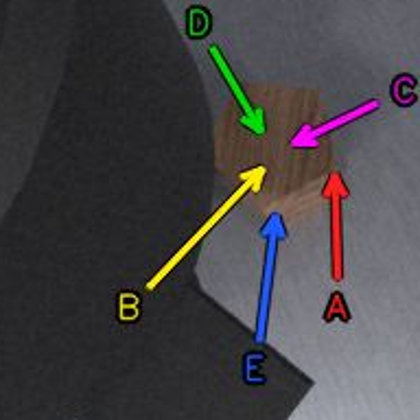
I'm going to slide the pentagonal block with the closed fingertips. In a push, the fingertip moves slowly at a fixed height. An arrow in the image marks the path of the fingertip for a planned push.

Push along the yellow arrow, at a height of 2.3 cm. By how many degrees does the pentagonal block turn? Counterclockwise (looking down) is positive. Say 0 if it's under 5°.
0
